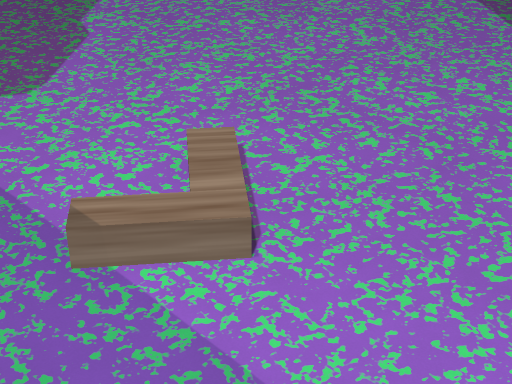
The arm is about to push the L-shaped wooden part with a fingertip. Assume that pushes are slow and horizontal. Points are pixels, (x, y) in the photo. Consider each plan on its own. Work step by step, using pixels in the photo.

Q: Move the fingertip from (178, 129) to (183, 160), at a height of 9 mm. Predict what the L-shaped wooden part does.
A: Center of mass: (187, 201)
Looking along the push, its line passes 1 mm left of the center of mass.
That leaves almost no lever to turn it.
Answer: It slides along with almost no turn.

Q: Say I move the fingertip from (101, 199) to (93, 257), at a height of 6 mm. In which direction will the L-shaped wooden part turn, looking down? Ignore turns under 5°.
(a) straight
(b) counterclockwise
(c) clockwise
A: Center of mass: (187, 201)
Looking along the push, its line passes 39 mm right of the center of mass.
Pushing on the right turns it counterclockwise.
Answer: b

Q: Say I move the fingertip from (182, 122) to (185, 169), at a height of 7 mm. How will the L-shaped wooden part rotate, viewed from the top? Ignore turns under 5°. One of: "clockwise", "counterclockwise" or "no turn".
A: Center of mass: (187, 201)
The line of the push goes through the center of mass.
That leaves almost no lever to turn it.
Answer: no turn

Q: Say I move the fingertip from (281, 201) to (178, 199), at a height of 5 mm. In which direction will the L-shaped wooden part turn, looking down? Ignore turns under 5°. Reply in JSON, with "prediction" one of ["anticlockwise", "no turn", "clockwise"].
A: Center of mass: (187, 201)
Looking along the push, its line passes 10 mm right of the center of mass.
Pushing on the right turns it counterclockwise.
Answer: {"prediction": "anticlockwise"}

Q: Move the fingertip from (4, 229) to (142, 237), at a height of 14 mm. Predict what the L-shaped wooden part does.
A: Center of mass: (187, 201)
Looking along the push, its line passes 38 mm right of the center of mass.
Pushing on the right turns it counterclockwise.
Answer: It slides, and turns counterclockwise by about 20° (seen from above).
